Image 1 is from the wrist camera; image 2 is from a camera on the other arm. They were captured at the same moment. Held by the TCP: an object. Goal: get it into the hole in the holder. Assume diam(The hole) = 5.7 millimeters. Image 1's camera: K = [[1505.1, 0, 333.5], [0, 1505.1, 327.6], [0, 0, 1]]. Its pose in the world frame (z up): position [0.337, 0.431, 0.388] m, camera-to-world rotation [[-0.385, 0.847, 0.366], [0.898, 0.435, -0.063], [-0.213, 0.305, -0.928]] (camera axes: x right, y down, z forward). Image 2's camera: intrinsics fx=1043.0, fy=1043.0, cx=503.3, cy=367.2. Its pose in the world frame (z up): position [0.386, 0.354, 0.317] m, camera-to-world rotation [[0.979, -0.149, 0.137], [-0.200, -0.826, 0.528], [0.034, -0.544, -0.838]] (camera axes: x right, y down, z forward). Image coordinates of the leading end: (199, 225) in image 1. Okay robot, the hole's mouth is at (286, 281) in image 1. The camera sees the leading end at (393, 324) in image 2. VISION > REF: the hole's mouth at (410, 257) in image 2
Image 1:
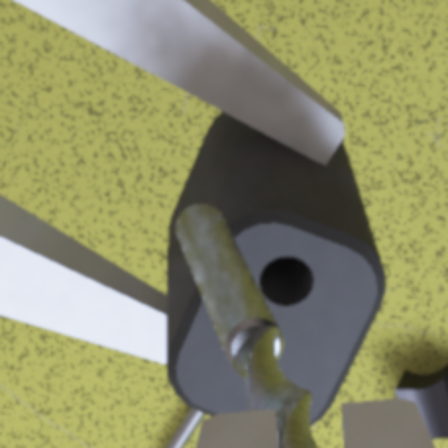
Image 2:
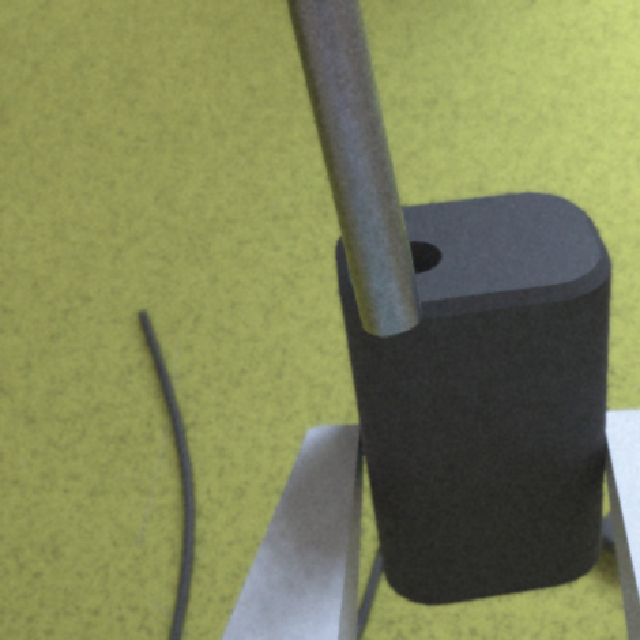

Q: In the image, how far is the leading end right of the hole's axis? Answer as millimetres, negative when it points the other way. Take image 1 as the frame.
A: -8
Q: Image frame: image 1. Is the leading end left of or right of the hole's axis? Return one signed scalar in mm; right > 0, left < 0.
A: -8
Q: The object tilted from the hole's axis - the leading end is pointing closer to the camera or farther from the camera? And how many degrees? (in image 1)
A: farther, 1°
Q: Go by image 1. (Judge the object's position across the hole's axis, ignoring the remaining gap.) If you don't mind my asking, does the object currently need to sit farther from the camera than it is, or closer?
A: farther
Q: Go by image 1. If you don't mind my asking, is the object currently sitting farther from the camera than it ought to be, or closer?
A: closer
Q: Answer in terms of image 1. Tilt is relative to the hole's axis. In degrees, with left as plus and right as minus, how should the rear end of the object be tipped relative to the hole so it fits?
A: +8°
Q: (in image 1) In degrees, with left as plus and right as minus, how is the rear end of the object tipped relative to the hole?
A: -8°
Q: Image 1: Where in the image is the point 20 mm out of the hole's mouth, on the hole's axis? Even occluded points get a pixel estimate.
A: (300, 368)
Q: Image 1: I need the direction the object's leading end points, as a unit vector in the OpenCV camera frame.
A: [-0.23, -0.40, 0.89]
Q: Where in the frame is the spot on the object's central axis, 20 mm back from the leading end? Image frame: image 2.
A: (342, 87)
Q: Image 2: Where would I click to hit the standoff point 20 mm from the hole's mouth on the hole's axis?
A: (388, 43)
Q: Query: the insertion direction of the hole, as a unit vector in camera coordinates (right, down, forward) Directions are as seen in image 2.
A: [0.03, 0.79, 0.62]
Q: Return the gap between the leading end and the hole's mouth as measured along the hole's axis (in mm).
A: 0 mm
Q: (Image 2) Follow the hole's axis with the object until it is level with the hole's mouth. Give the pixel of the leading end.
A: (394, 329)
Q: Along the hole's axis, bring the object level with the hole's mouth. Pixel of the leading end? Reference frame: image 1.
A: (199, 224)
